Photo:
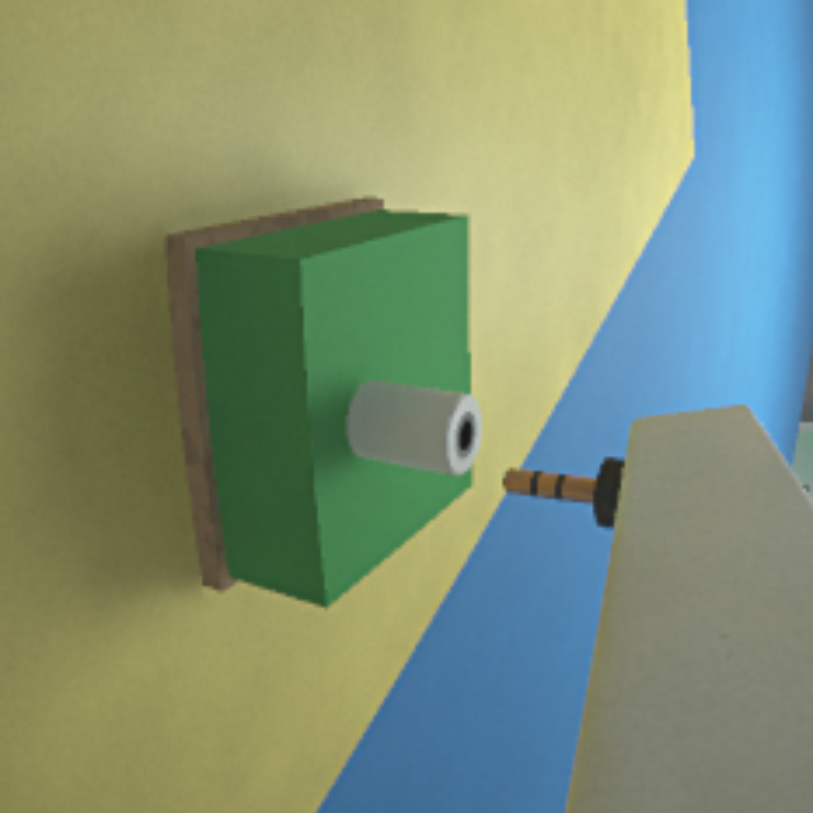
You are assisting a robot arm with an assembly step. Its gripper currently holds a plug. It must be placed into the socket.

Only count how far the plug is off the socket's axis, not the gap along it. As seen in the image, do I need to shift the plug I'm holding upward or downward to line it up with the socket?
upward
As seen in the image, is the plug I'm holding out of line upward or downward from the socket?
downward
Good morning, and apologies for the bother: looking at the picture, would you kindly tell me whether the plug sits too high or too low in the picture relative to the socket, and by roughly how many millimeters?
Too low, by 5.1 mm
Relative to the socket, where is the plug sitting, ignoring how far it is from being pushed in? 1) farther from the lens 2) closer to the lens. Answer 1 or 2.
1
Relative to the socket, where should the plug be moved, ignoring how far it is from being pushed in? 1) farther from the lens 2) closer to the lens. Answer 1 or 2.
2
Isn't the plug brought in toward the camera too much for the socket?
No
